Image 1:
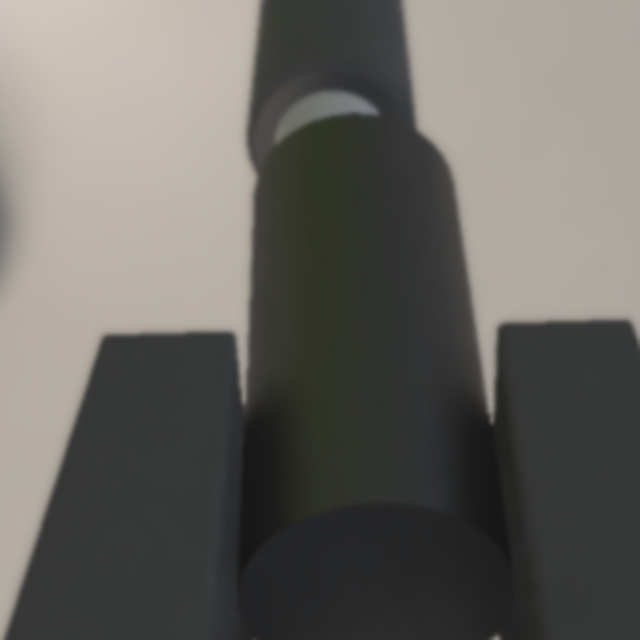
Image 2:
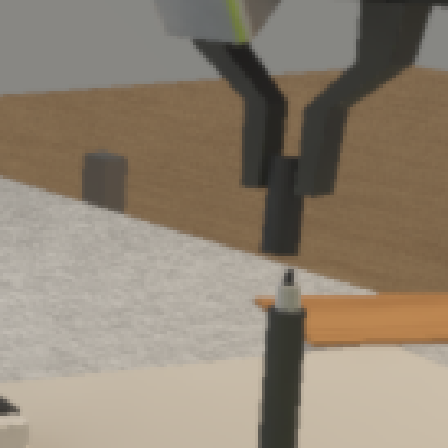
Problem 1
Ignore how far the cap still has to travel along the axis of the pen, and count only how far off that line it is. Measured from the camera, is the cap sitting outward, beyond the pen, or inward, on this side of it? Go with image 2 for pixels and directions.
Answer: Inward
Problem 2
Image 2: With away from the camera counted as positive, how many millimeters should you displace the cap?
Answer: 3.9 mm
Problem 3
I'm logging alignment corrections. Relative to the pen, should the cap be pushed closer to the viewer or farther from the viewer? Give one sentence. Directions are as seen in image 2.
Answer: It should be pushed farther from the viewer.
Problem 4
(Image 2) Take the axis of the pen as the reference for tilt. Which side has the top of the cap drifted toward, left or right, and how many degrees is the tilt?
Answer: Right, 2°
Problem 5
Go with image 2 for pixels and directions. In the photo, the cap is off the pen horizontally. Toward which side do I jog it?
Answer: The right side
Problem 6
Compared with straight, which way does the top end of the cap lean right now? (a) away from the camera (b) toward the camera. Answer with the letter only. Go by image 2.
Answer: a
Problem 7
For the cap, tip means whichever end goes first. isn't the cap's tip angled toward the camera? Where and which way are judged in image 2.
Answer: yes
